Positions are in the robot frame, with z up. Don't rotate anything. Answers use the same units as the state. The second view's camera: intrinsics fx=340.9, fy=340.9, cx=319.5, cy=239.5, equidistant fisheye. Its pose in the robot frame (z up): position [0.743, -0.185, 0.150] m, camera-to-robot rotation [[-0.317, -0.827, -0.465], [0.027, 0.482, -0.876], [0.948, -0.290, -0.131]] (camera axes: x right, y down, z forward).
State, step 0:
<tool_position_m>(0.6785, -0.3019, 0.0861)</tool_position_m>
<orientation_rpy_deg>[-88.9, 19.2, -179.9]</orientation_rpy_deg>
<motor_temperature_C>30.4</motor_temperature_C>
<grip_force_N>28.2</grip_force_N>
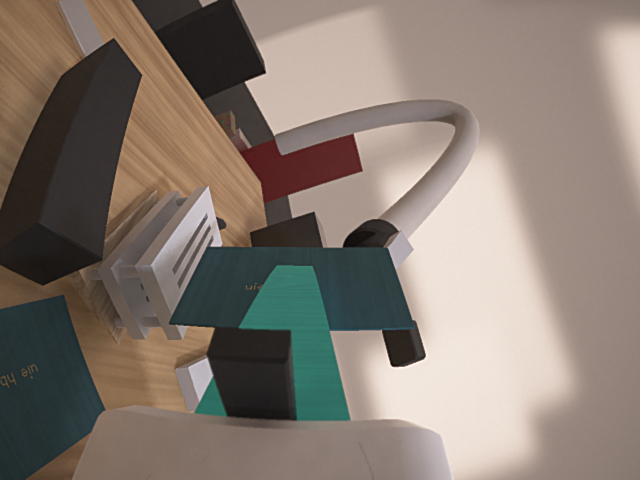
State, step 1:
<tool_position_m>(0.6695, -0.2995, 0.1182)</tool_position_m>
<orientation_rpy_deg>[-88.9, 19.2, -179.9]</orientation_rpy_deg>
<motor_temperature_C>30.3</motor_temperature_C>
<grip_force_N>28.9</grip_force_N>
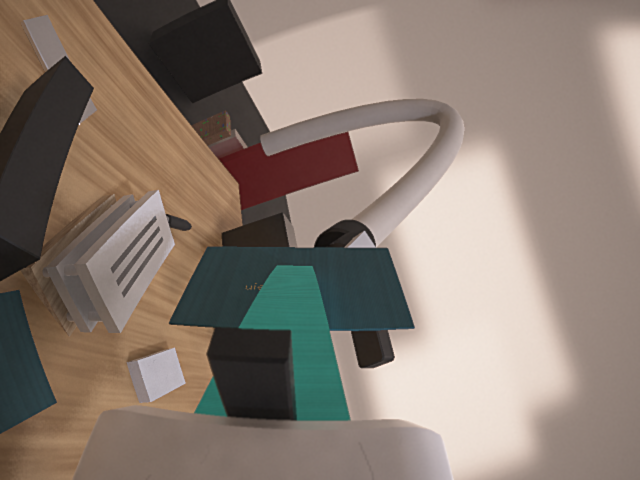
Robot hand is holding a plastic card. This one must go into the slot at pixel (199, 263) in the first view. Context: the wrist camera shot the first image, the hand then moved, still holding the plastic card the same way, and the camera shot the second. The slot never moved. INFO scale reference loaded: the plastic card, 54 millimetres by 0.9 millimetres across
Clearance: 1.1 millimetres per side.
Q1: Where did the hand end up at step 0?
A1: (0.6785, -0.3019, 0.0861)
